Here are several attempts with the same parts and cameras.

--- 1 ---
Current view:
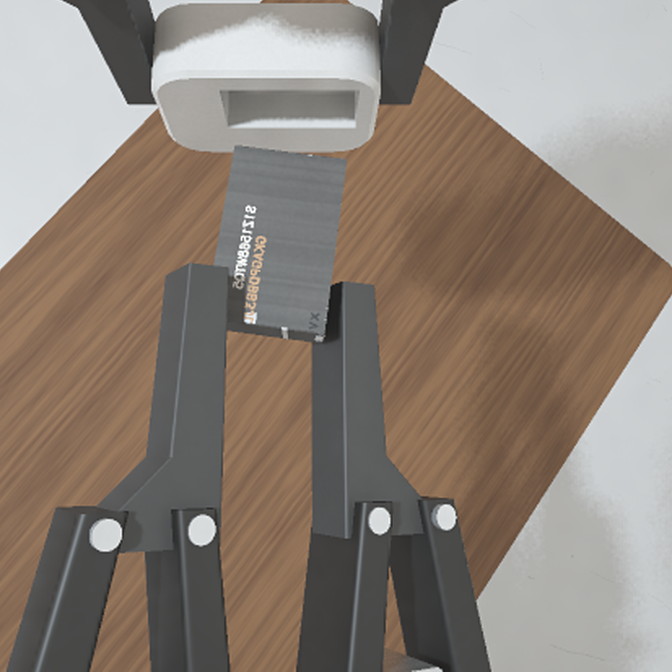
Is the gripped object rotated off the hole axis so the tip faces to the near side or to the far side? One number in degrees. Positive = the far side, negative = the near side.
-1
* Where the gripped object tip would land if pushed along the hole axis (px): (291, 106)
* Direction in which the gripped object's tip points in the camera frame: [0.13, -0.95, 0.29]

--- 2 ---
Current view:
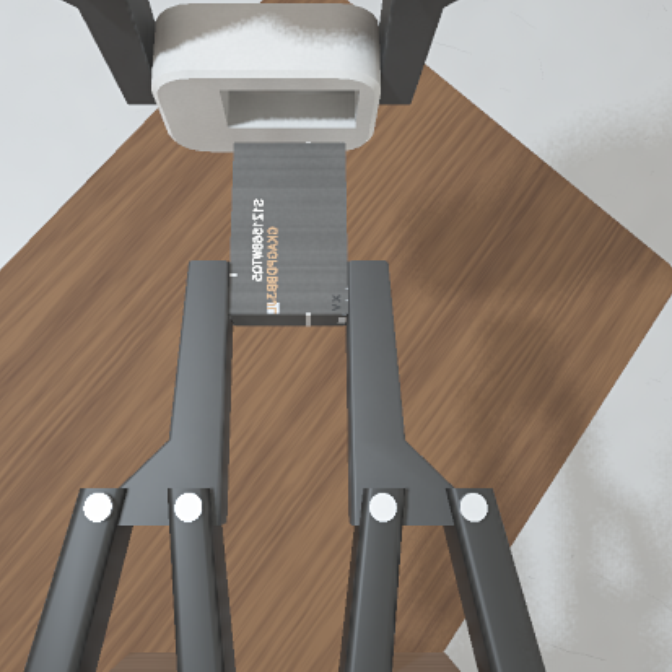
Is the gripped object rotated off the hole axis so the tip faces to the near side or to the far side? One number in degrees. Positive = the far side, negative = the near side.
0
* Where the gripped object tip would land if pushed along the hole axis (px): (290, 109)
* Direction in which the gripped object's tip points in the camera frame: [0.00, -0.95, 0.31]

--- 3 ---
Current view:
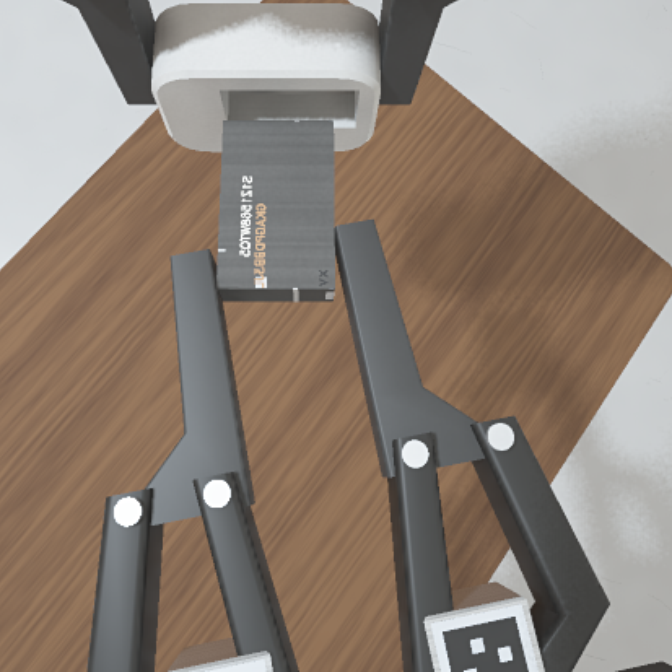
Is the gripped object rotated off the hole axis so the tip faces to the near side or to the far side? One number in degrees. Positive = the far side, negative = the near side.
0
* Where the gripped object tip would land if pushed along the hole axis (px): (279, 109)
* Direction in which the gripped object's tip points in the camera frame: [0.00, -0.95, 0.31]

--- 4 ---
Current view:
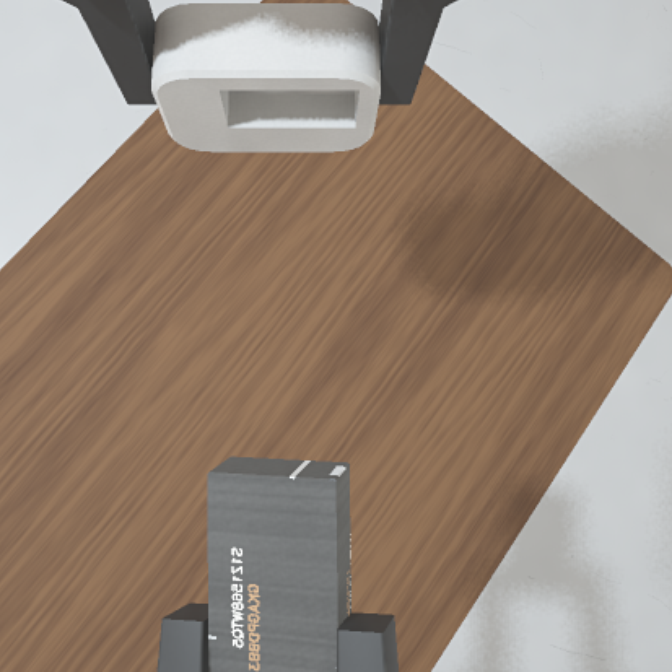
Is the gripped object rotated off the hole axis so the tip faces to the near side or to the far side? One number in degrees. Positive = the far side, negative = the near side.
-16
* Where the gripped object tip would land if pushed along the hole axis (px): (283, 92)
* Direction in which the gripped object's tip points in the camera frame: [-0.01, -1.00, 0.04]

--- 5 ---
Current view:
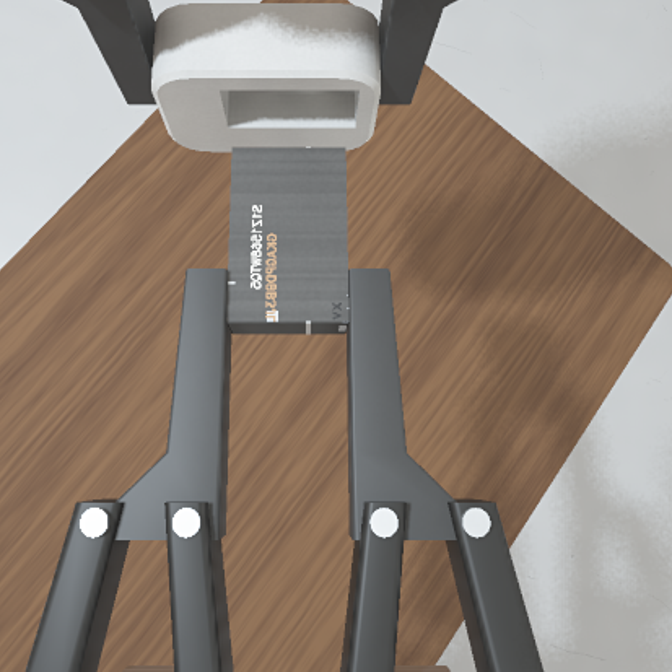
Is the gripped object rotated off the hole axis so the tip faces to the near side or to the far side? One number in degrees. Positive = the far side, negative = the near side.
0
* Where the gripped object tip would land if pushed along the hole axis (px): (290, 104)
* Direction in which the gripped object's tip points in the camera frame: [0.00, -0.95, 0.31]

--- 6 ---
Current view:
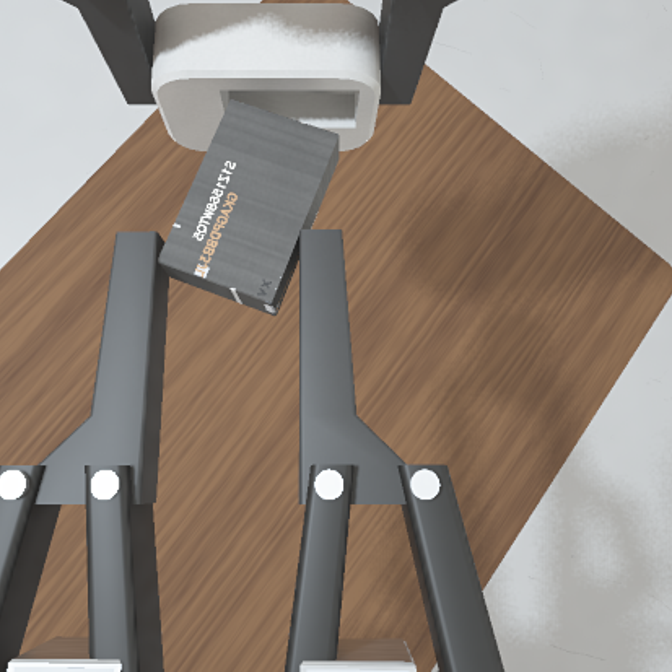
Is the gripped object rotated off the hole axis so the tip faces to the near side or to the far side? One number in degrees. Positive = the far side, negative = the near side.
-1
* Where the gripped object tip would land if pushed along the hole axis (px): (287, 92)
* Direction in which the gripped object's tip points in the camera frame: [0.36, -0.89, 0.28]

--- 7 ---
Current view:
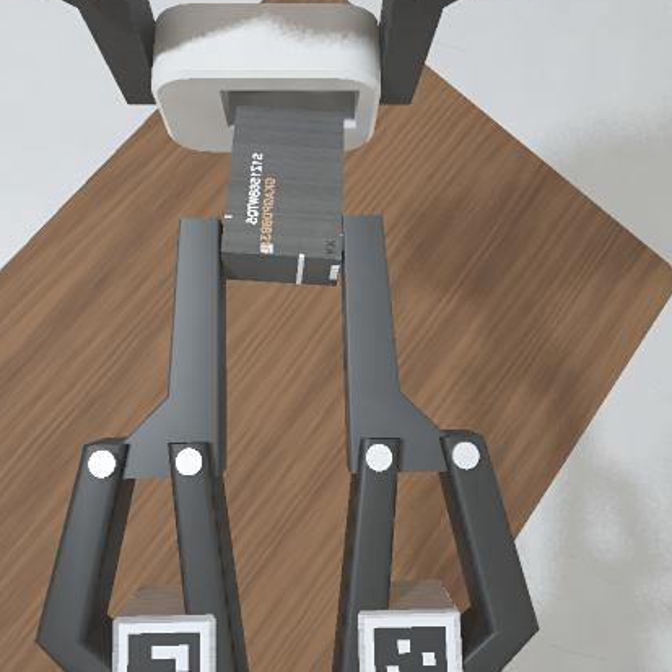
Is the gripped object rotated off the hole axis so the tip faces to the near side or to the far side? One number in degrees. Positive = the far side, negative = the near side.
+13
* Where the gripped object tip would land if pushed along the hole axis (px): (289, 116)
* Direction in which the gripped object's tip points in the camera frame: [0.04, -0.85, 0.52]

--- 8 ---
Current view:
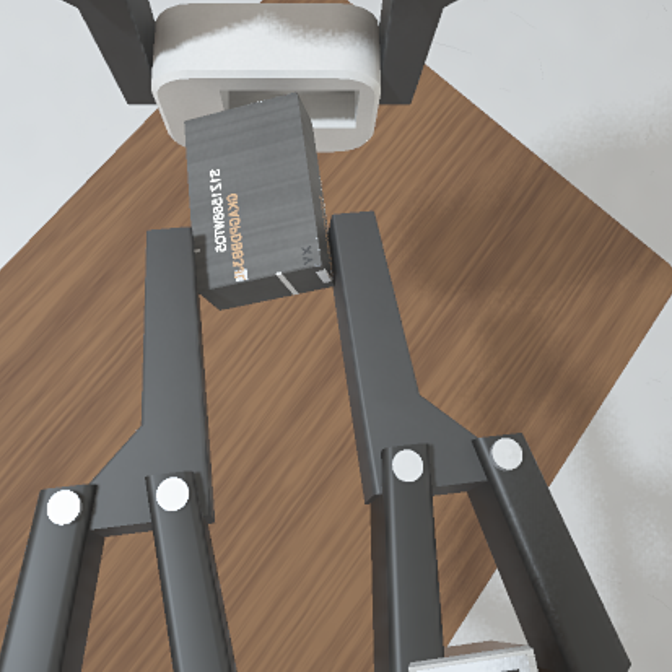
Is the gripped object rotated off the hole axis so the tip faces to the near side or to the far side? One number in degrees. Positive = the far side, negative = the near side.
+8
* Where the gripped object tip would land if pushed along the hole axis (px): (250, 83)
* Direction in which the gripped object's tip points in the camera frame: [-0.12, -0.90, 0.42]
